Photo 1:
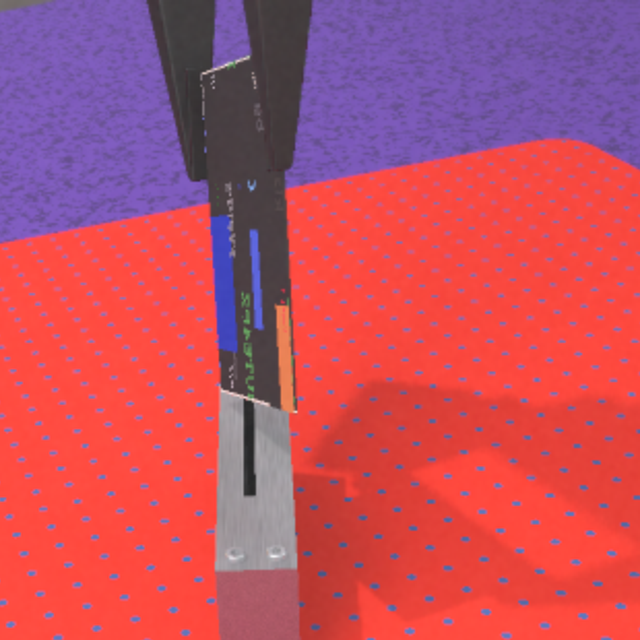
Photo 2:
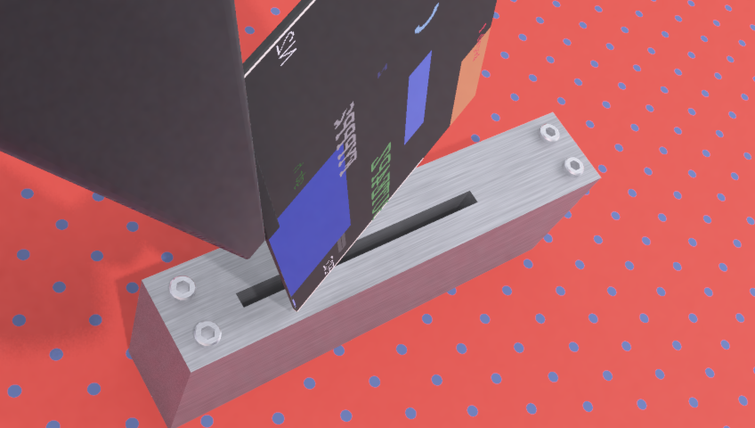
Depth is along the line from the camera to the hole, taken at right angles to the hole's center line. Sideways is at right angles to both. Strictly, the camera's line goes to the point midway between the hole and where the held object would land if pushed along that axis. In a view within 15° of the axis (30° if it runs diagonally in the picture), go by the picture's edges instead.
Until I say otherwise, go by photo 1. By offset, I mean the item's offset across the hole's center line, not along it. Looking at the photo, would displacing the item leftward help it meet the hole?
Yes
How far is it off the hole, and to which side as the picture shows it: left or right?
2 mm to the right
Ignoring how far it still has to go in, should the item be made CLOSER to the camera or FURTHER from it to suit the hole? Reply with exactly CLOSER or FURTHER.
FURTHER
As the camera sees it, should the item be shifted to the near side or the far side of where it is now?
the far side
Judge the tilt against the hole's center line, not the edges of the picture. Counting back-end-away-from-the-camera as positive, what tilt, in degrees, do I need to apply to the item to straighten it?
-20 degrees
